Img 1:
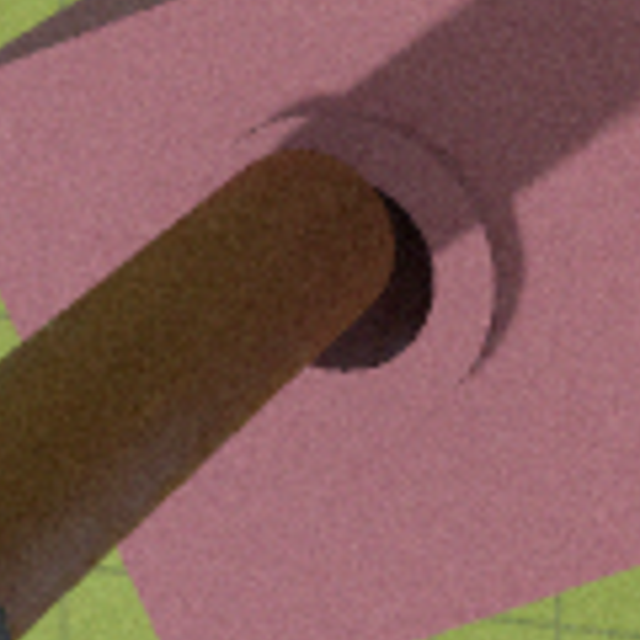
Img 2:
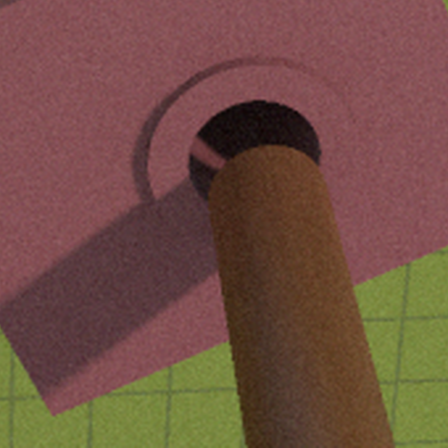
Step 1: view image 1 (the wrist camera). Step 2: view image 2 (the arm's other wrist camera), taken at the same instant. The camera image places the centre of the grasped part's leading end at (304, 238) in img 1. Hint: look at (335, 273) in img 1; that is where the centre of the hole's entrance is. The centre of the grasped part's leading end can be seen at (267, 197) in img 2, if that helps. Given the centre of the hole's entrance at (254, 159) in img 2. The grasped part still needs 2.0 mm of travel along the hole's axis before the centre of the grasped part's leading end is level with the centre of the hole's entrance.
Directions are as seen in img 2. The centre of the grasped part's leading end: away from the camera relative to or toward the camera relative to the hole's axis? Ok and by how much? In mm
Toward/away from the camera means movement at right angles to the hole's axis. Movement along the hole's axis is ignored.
Away, 2.8 mm
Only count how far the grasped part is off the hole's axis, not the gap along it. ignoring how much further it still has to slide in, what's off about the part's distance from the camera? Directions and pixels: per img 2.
it's too far
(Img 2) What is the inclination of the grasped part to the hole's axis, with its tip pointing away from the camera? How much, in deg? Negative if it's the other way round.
0
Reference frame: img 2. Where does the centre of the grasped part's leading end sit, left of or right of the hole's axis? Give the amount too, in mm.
Right, 0.4 mm
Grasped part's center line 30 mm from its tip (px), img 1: (73, 438)
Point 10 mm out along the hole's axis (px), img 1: (267, 335)
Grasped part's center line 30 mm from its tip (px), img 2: (314, 422)
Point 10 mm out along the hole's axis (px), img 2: (267, 223)
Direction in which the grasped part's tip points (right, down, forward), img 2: [-0.18, -0.36, 0.91]
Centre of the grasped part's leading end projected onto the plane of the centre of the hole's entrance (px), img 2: (264, 185)
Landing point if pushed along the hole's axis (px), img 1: (318, 227)
